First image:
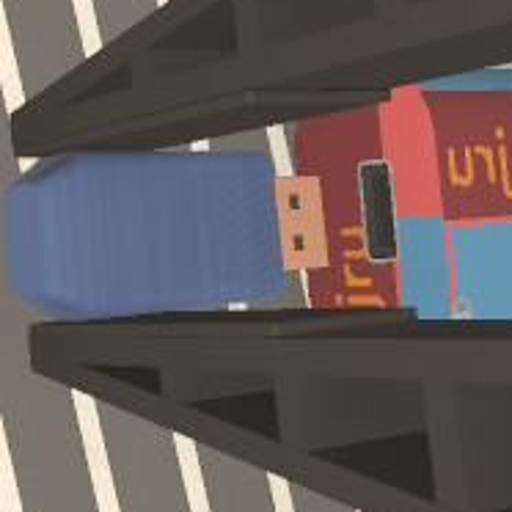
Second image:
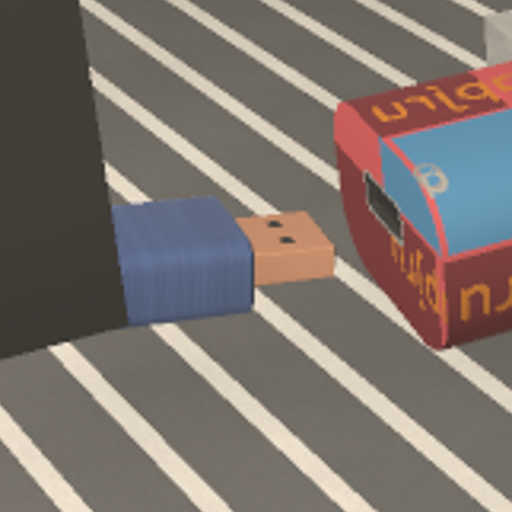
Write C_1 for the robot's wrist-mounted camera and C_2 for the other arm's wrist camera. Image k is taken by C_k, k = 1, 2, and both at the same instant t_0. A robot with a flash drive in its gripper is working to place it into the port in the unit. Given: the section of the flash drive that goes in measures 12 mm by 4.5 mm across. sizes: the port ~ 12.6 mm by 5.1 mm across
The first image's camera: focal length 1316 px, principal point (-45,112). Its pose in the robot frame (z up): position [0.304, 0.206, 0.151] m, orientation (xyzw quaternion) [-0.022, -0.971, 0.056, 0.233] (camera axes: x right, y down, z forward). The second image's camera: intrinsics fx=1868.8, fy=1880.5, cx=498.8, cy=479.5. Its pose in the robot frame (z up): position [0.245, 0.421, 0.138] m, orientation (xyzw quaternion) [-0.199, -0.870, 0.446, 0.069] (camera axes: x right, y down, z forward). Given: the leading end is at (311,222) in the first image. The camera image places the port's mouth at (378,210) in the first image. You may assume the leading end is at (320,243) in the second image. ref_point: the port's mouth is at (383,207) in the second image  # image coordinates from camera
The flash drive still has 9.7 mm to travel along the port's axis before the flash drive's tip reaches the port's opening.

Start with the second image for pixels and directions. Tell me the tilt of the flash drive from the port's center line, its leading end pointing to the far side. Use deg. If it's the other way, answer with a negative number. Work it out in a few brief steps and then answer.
If it were straight, the flash drive would be seen about 76° from end-on
It's seen about 72° from end-on
Its rear end leans 76 - 72 = 4° to the near side, so its leading end points to the far side
Answer: 4

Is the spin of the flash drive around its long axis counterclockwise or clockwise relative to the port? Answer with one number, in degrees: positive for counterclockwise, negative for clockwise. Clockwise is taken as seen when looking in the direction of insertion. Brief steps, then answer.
Across its leading end, its midline runs from (320,258) to (320,227)
Matched to the port, that would run from (320,258) to (321,228)
So it's rolled about 1° counterclockwise
Answer: 1

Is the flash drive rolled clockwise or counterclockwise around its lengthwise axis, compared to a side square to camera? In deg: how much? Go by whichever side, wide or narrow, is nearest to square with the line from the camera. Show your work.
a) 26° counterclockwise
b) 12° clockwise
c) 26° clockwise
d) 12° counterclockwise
Across its leading end, its midline runs from (320,258) to (320,227)
Square to the camera, that would run from (322,260) to (318,226)
So it's rolled about 26° clockwise
Answer: c

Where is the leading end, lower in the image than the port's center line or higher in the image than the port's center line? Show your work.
Leading end at (320,243), port at (383,207)
Gap along the axis ≈ 9.7 mm
Pushed straight in, it lands at (387,225)
Its miss has a component of 18.6 px toward the bottom of the picture
Scale that way ≈ 7.47 px/mm
Offset = 18.6 / 7.47 = 2.5 mm
Answer: Lower
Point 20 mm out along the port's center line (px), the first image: (261,218)
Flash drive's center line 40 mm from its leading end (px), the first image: (83,235)
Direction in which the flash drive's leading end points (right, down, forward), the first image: [0.81, 0.01, 0.58]
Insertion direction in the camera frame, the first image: [0.89, -0.02, 0.45]
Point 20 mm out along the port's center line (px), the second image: (243,243)
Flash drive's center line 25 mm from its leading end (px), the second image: (137,264)
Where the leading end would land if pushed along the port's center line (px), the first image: (366,218)
